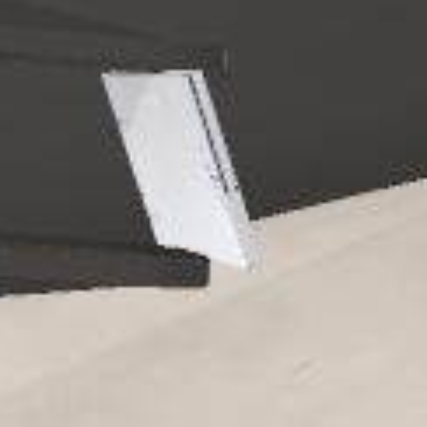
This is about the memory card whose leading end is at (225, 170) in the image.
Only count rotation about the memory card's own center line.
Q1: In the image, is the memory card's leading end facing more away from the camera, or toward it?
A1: toward

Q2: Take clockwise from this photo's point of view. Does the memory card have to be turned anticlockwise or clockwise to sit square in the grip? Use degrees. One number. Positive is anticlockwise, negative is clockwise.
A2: -23

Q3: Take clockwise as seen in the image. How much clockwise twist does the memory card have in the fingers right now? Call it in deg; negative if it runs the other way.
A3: -23

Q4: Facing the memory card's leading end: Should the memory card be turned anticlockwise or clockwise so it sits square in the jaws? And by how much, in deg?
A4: clockwise, 23°
